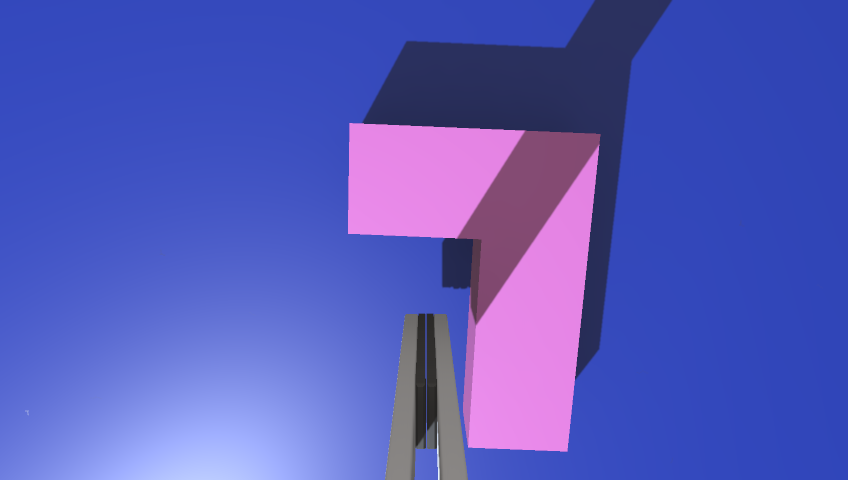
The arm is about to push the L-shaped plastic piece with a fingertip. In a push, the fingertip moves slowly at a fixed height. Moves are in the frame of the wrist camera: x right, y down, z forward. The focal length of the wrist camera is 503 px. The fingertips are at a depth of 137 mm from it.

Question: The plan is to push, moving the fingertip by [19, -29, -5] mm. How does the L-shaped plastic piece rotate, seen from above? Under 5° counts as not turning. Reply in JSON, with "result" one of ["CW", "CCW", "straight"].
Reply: {"result": "straight"}
